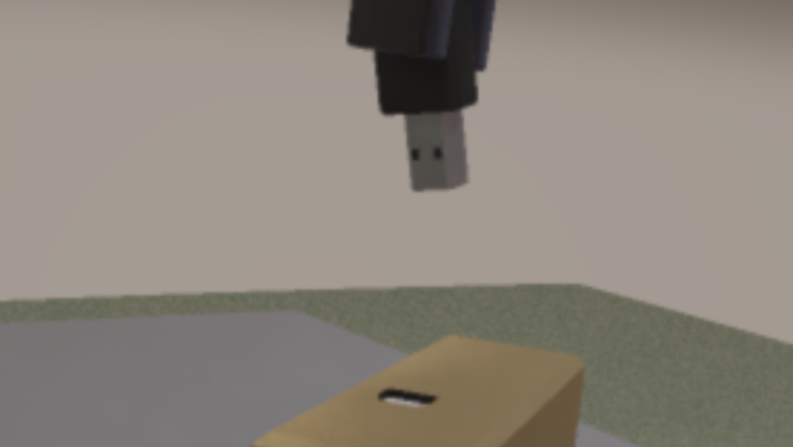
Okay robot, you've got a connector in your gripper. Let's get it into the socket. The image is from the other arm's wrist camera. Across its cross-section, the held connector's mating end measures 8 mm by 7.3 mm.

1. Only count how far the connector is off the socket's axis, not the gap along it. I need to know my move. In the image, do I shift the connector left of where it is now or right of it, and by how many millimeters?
Left of it, 1.7 mm
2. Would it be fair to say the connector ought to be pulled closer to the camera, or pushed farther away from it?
pulled
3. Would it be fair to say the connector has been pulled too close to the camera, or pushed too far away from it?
pushed
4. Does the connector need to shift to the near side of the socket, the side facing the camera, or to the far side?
near
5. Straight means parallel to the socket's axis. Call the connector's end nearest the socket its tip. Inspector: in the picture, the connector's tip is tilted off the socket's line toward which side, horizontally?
Right
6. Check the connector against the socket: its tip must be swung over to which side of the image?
Left
